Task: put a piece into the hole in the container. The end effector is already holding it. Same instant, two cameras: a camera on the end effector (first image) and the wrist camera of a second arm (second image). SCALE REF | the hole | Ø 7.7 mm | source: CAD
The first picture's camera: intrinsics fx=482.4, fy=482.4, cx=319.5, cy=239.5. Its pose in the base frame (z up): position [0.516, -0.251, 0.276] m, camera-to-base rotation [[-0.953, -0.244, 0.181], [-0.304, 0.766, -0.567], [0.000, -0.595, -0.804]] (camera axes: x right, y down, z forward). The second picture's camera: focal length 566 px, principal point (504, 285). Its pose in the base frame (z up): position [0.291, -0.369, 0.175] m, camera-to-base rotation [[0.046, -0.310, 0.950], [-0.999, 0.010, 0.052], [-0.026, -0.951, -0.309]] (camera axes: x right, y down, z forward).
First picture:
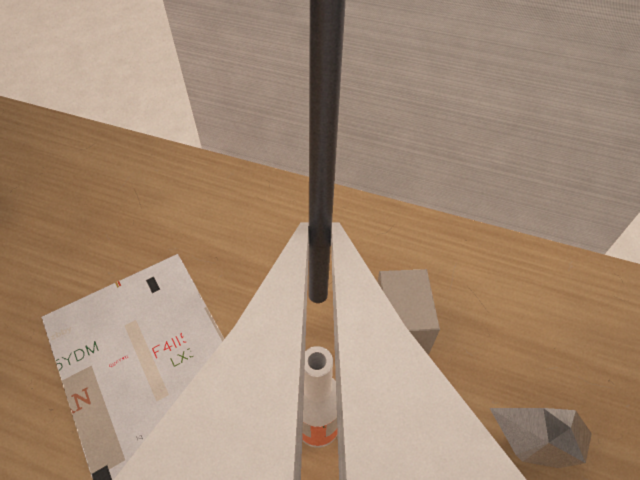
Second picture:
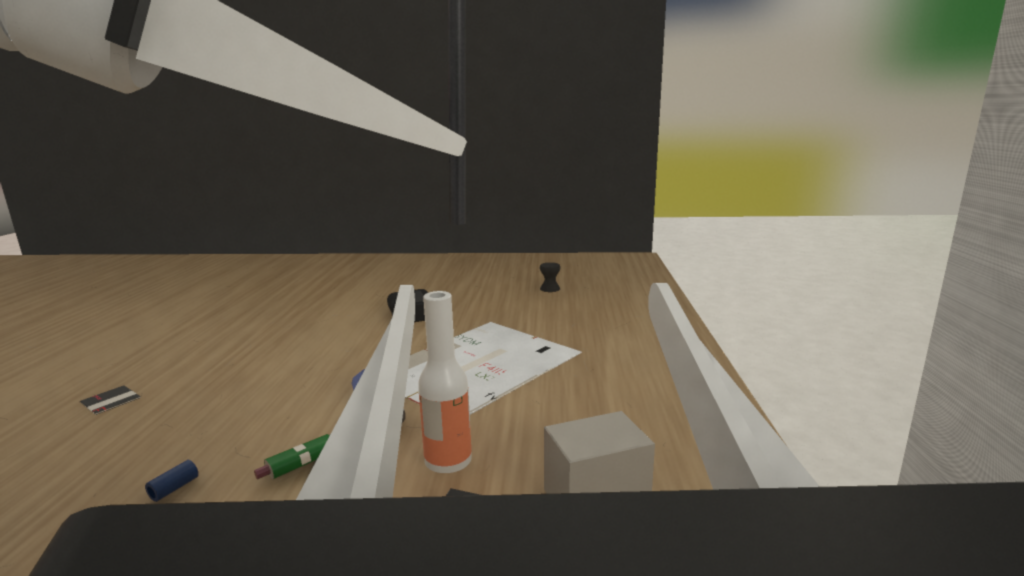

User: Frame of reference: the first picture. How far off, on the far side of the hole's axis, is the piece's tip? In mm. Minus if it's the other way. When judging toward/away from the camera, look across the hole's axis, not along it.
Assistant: 11.2
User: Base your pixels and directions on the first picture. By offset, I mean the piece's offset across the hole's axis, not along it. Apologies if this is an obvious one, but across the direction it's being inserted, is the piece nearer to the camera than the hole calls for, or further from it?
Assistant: further
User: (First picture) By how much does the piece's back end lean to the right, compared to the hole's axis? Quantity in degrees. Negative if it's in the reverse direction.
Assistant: 1.2
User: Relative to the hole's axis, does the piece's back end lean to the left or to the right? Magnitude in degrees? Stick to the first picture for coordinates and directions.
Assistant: 1.2° right
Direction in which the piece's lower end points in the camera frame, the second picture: [-0.02, 0.95, 0.32]
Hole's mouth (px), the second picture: (437, 295)
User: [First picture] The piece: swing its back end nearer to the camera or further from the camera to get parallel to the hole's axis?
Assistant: Nearer
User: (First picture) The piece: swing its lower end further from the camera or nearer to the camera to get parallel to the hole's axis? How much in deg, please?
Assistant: 2.6° further
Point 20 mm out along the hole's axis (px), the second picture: (434, 253)
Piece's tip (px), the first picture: (318, 295)
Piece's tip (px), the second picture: (457, 223)
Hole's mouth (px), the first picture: (317, 360)
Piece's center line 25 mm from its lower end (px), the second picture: (457, 167)
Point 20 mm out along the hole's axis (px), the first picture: (316, 339)
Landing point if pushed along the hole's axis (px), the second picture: (461, 293)
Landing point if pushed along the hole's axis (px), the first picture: (318, 335)
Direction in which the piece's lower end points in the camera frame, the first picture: [-0.02, 0.63, 0.78]
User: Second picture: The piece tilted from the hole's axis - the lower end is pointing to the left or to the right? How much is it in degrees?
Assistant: 2.7° left
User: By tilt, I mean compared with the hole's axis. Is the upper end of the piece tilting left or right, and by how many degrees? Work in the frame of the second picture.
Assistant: Right, 2.7 degrees
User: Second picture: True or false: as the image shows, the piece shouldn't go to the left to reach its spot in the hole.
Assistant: False
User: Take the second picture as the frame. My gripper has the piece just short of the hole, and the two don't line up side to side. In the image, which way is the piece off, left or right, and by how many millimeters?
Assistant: Right, 11.2 mm
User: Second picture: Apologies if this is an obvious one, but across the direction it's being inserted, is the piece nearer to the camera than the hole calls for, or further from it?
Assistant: further
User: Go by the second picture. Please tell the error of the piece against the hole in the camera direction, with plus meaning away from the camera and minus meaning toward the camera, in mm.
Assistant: +1.2 mm
